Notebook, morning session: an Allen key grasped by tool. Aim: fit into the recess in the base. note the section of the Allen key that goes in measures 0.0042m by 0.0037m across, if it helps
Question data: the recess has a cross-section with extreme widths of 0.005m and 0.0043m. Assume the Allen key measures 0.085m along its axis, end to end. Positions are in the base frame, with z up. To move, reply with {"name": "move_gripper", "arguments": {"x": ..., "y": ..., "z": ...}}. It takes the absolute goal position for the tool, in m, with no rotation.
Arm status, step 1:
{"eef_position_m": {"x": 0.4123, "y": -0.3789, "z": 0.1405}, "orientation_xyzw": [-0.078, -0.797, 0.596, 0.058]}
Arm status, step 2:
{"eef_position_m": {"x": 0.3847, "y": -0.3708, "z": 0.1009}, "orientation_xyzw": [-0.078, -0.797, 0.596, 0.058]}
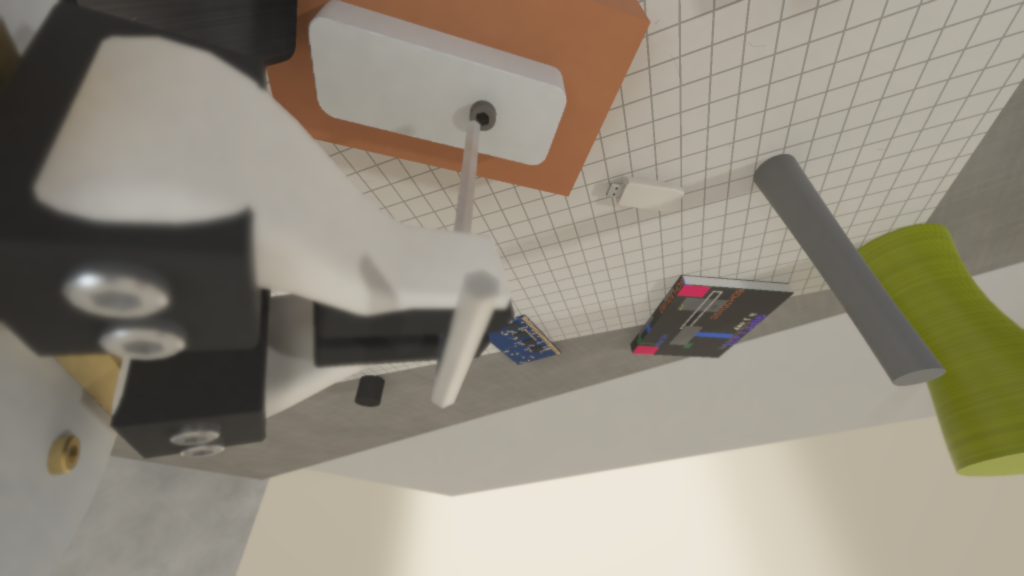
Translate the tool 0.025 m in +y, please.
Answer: {"name": "move_gripper", "arguments": {"x": 0.3847, "y": -0.3458, "z": 0.1009}}
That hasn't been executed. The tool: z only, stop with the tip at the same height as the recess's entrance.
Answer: {"name": "move_gripper", "arguments": {"x": 0.3847, "y": -0.3708, "z": 0.0920}}
